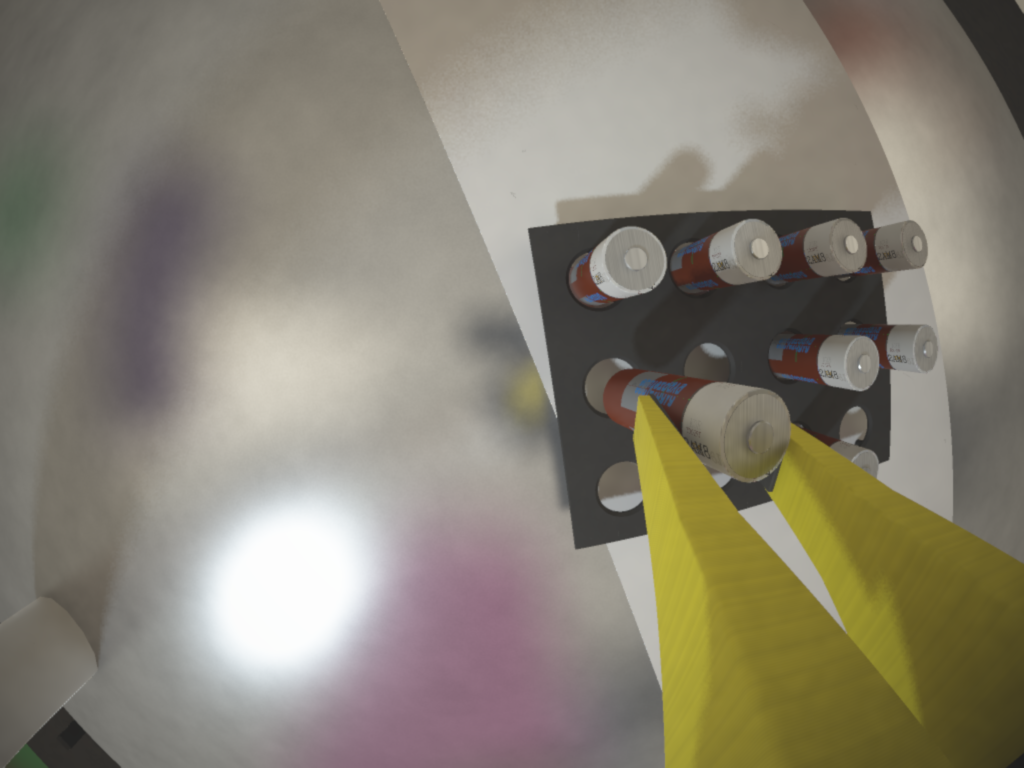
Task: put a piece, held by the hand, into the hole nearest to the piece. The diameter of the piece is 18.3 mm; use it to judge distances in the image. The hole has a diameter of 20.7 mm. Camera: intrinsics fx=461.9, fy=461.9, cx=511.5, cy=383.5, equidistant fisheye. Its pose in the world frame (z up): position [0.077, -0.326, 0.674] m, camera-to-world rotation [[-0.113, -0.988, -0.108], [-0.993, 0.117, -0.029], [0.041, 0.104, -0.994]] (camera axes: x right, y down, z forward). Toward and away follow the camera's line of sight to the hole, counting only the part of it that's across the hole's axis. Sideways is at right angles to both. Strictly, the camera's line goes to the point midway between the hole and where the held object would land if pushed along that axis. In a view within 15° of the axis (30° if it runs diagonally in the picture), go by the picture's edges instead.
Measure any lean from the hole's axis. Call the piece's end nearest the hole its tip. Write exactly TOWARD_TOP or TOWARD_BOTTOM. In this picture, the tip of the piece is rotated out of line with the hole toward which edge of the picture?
TOWARD_BOTTOM
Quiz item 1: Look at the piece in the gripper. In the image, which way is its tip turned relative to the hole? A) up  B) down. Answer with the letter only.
B
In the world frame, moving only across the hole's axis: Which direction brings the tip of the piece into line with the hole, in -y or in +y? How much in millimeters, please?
0 mm
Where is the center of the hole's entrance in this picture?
[613, 387]
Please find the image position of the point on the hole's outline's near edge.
[588, 375]
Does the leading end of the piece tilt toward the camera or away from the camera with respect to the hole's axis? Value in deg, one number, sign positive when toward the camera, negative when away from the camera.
+5
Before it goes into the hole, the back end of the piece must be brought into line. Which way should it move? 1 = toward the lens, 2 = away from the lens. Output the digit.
1
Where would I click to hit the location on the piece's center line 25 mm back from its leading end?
[665, 408]
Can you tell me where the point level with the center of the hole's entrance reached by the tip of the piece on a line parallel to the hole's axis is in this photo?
[612, 389]
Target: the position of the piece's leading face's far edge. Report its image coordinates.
[652, 407]
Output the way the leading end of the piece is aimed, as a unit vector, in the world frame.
[0.00, 0.11, -0.99]
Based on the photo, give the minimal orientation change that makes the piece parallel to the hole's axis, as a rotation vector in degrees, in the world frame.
[-6, 0, 0]
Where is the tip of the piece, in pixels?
[629, 397]
